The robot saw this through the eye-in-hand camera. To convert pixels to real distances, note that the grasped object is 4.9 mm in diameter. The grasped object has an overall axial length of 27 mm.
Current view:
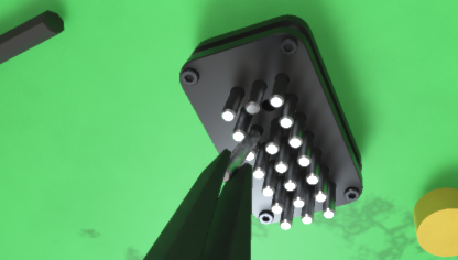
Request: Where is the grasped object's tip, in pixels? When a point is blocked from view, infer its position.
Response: (254, 135)
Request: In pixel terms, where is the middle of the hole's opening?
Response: (268, 105)
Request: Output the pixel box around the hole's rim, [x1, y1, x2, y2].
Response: [261, 99, 276, 111]
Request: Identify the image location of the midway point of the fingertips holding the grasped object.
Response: (228, 166)
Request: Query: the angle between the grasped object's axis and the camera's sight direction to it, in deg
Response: 31°
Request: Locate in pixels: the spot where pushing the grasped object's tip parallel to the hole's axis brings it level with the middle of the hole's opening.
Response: (261, 112)
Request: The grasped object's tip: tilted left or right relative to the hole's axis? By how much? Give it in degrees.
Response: Right, 11°
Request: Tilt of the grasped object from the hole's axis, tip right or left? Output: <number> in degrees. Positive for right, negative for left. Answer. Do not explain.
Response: 11
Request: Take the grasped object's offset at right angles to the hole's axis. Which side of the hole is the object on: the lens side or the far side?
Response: the far side
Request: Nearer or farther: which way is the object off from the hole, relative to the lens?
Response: Farther
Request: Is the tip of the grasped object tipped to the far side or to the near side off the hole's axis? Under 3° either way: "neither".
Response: Far side
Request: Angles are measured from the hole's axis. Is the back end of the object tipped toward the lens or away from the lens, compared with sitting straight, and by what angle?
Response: Toward the lens, 8°
